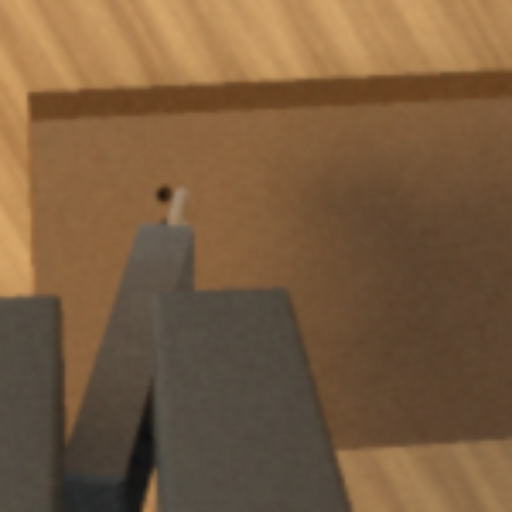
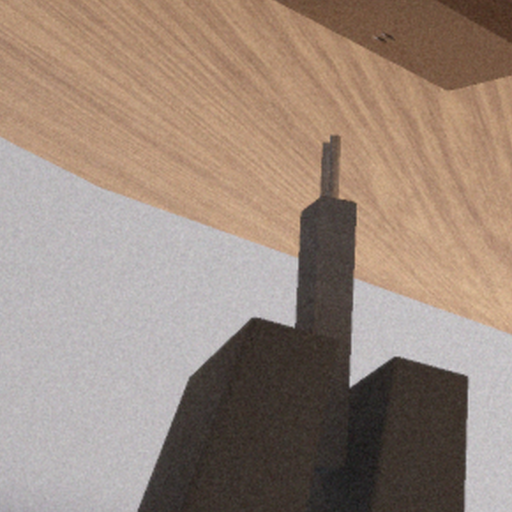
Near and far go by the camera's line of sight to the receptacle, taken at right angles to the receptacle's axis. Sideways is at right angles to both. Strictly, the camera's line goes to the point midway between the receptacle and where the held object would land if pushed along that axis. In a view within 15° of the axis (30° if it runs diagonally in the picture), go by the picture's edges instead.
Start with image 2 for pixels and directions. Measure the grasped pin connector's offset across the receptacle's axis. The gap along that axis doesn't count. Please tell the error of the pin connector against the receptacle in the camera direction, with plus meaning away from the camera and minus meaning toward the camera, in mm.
+3.1 mm
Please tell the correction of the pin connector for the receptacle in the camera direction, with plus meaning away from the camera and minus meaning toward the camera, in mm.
-3.1 mm
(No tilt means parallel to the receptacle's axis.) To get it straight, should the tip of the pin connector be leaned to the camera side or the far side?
Lean it 11° to the camera side.
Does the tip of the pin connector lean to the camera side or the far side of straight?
It leans to the far side, by 11°.
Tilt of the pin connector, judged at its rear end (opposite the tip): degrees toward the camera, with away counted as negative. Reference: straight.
11°
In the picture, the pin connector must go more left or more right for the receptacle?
More right
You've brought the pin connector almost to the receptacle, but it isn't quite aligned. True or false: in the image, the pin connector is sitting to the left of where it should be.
True
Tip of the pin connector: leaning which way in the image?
Left
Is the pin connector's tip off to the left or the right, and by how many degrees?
The left, 17°
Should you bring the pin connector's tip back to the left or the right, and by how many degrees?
The right, 17°
